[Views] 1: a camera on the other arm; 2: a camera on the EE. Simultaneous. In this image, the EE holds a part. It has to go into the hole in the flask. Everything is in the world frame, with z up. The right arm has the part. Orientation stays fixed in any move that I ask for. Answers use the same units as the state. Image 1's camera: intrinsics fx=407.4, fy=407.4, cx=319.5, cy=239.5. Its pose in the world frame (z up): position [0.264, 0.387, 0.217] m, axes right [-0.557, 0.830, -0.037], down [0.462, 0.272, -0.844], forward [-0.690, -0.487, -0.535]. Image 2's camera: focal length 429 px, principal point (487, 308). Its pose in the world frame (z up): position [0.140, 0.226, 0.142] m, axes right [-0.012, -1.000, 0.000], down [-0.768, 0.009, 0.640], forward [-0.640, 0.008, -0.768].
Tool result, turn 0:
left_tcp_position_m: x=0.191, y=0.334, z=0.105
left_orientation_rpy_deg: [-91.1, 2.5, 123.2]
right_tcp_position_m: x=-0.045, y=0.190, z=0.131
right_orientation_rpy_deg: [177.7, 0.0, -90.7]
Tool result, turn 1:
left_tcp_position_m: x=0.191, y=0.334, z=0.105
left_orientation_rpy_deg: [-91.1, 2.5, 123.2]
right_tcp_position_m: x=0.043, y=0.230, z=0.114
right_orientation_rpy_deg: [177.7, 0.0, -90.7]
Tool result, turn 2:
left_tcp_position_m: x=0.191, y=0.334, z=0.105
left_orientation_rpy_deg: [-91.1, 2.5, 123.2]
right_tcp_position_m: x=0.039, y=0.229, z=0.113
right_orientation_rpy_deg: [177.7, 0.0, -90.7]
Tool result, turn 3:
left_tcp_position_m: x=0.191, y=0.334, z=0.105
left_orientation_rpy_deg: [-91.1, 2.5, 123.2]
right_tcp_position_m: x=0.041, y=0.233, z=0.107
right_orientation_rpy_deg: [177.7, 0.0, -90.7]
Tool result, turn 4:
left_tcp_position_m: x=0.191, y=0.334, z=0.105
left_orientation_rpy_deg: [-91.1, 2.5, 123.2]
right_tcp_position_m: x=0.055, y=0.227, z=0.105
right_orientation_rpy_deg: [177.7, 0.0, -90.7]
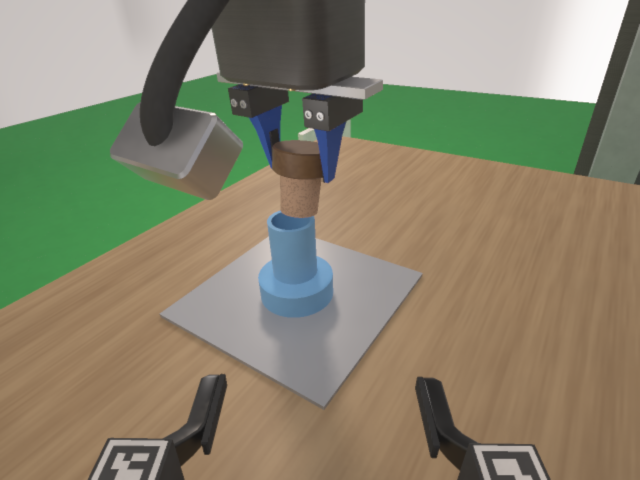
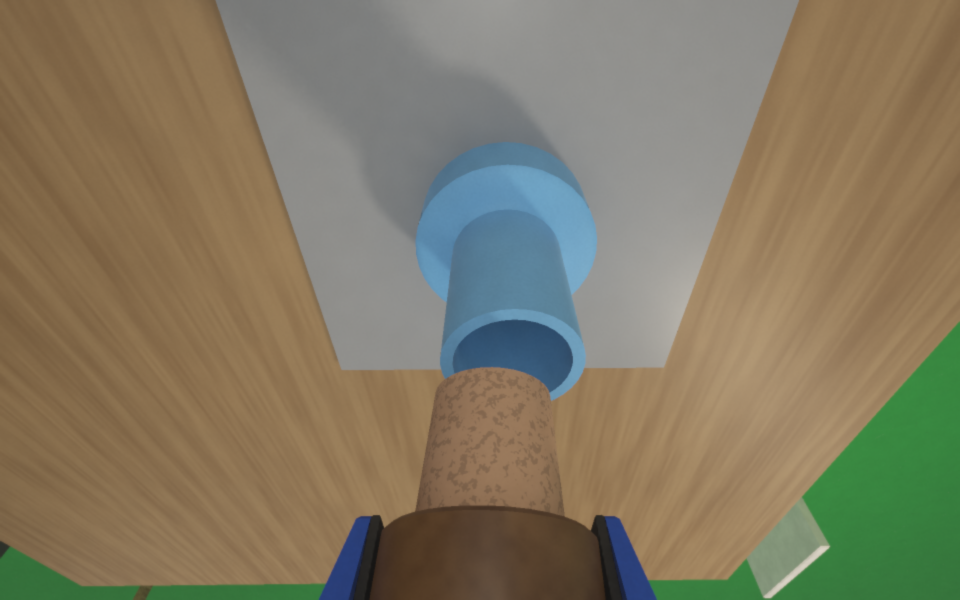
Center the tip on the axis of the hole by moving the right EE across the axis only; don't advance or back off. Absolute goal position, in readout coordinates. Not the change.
x=0.059, y=0.222, z=0.105

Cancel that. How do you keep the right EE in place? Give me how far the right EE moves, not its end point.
x=0.000, y=0.000, z=0.000

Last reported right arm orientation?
[177.7, 0.0, -90.7]
